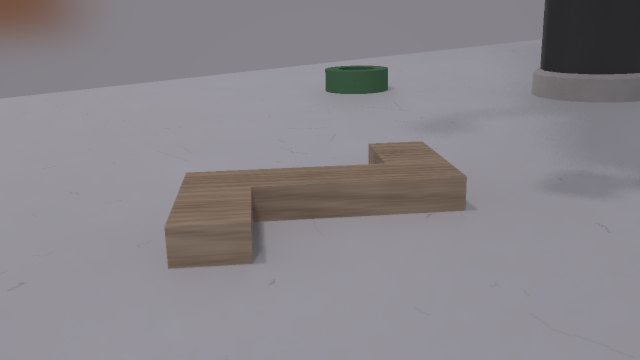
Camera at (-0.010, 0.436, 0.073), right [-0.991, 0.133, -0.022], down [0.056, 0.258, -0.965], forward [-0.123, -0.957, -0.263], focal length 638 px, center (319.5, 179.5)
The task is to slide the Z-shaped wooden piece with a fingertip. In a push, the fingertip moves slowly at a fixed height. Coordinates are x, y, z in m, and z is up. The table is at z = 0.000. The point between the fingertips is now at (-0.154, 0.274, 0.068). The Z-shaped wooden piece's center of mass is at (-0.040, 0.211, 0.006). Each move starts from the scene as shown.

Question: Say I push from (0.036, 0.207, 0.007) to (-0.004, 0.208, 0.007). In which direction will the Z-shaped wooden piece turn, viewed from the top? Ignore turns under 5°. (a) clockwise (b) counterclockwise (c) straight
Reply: c

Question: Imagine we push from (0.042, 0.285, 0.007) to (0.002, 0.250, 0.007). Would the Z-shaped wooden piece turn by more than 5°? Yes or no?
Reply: No

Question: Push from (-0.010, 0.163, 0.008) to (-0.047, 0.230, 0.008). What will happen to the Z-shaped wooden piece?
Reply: It slides, and turns counterclockwise by about 30° (seen from above).

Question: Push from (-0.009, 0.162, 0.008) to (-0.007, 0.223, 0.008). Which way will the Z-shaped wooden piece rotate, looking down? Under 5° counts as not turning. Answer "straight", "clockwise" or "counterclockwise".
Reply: counterclockwise

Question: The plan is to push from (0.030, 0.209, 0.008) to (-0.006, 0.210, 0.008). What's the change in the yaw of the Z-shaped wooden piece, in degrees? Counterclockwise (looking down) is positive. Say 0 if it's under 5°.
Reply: 0

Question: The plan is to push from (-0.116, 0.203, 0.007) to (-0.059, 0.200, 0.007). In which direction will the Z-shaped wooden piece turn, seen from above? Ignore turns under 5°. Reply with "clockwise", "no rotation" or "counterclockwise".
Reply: counterclockwise

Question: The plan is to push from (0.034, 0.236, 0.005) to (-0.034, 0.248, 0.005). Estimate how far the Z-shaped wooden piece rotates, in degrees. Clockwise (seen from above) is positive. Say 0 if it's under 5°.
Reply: -28

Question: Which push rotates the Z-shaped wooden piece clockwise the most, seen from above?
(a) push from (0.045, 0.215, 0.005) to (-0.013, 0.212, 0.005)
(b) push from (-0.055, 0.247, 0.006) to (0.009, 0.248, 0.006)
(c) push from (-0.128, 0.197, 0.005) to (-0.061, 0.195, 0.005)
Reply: (b)

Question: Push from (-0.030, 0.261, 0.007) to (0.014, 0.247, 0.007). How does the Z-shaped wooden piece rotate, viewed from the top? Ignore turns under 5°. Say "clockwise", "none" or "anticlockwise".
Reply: clockwise

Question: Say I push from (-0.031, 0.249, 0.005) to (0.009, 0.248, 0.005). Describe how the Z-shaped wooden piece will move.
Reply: It slides, and turns clockwise by about 15° (seen from above).

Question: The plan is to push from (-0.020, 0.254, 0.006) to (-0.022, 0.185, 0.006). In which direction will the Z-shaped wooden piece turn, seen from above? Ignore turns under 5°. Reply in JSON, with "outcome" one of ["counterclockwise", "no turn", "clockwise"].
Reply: {"outcome": "clockwise"}

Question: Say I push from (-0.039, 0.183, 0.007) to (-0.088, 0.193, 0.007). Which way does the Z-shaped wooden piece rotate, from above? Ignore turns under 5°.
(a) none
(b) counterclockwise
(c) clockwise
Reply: c

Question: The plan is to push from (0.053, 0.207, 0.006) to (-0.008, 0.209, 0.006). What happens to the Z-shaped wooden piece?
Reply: It slides along with almost no turn.
